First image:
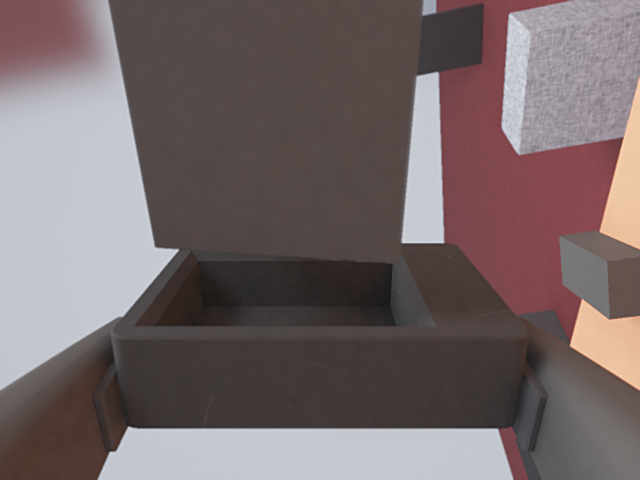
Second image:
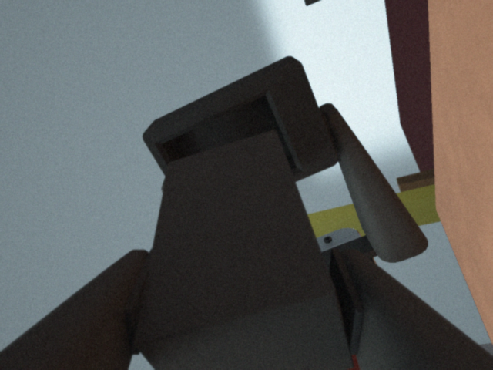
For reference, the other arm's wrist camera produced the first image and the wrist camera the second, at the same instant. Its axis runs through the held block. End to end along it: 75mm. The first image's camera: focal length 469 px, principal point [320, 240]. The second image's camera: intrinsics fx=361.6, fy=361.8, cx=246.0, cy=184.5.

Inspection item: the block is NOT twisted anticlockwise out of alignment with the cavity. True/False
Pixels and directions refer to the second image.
True
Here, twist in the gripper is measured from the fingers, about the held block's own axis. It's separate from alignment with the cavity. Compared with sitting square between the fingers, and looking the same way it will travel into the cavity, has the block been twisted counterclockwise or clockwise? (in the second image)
counterclockwise
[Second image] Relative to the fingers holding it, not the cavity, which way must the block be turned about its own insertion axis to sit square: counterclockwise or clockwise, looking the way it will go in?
Clockwise
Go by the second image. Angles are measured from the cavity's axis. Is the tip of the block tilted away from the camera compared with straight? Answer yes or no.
no
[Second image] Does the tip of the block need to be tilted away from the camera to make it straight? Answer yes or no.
yes
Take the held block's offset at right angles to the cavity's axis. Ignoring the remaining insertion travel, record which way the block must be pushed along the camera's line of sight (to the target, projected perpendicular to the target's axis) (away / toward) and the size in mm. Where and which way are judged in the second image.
Toward, 3 mm
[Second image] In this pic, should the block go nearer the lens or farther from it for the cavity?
Nearer
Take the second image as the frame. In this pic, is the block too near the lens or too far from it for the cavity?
Too far
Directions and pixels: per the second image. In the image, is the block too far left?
No
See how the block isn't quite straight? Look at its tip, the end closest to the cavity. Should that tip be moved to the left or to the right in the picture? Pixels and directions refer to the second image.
Right
